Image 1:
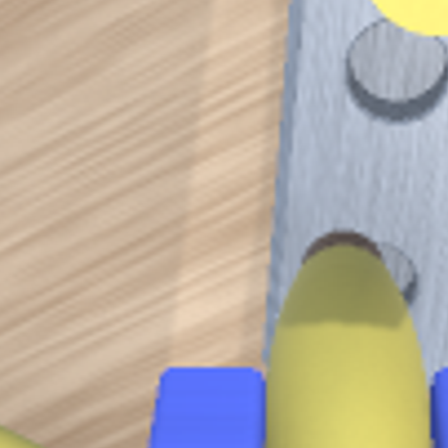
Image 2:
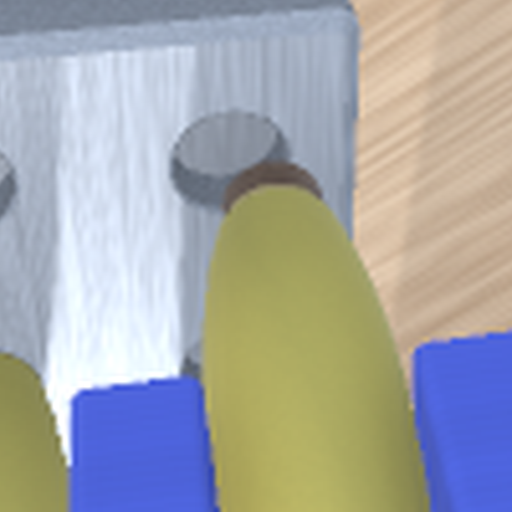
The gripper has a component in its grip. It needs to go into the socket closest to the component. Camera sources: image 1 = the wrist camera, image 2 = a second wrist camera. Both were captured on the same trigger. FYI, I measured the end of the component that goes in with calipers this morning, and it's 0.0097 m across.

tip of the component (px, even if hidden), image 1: (342, 266)
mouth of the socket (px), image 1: (370, 285)
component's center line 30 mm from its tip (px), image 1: (346, 409)
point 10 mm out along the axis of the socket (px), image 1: (368, 328)
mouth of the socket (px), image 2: (230, 164)
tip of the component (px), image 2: (271, 201)
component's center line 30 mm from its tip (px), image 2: (308, 417)
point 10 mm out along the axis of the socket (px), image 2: (245, 226)
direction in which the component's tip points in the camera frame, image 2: [-0.07, -0.63, 0.77]
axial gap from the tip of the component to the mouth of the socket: 2.1 mm
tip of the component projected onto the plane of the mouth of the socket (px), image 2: (268, 189)
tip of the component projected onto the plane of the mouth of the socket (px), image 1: (343, 258)

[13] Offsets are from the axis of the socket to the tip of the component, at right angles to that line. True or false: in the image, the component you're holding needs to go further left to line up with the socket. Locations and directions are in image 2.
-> True

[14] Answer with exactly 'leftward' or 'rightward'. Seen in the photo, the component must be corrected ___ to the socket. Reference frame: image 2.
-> leftward

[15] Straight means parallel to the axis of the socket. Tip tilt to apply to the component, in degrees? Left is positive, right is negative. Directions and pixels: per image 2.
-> +3°

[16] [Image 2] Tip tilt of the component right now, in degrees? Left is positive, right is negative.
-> -3°

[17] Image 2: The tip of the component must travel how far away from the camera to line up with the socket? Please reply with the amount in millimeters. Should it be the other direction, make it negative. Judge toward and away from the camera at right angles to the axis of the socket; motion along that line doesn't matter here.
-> -3.9

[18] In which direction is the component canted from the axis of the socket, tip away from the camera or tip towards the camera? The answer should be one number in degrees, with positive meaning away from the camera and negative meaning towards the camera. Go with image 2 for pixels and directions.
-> 1
